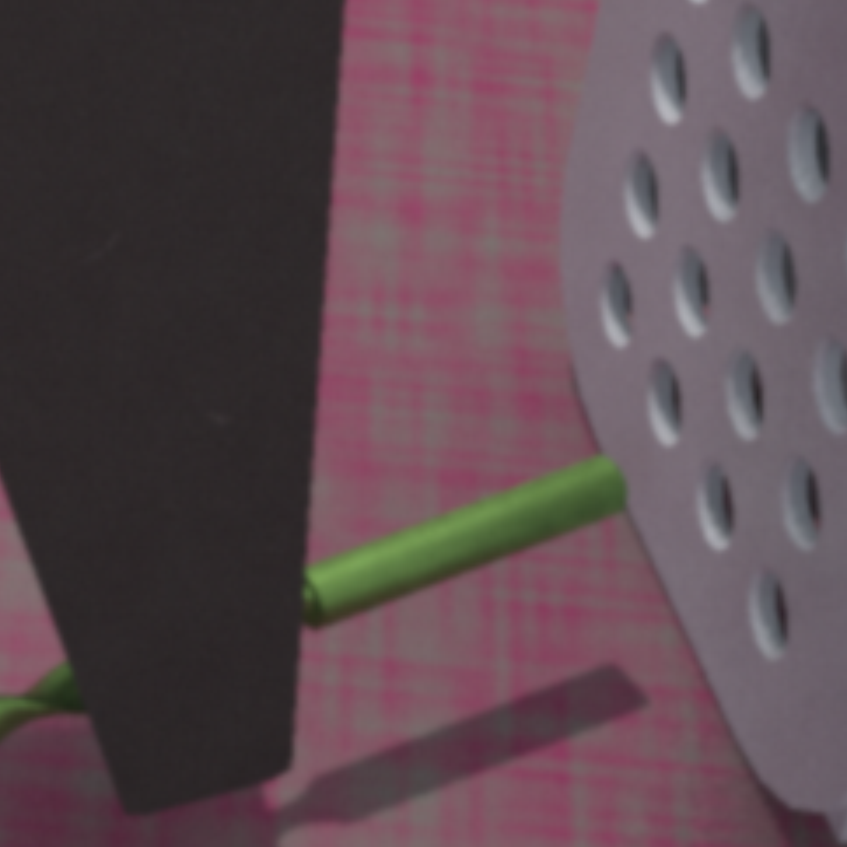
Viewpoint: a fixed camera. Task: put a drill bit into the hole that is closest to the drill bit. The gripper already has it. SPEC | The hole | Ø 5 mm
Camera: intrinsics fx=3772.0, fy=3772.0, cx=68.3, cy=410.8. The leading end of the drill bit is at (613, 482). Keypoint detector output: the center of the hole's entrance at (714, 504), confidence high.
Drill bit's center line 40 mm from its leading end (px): (55, 696)
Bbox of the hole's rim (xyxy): [699, 464, 730, 542]
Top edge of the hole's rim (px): (710, 464)
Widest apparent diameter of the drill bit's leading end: 63 px
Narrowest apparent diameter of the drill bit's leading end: 32 px
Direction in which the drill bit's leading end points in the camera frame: [0.87, -0.30, 0.39]
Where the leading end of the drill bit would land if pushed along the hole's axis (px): (714, 471)

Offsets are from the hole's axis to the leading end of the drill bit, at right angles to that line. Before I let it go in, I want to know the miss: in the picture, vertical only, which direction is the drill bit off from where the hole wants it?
Up

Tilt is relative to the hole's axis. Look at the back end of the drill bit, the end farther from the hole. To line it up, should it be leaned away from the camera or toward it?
Away

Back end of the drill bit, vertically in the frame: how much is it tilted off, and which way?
13°, down

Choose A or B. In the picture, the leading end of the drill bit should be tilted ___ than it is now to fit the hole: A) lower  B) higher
A
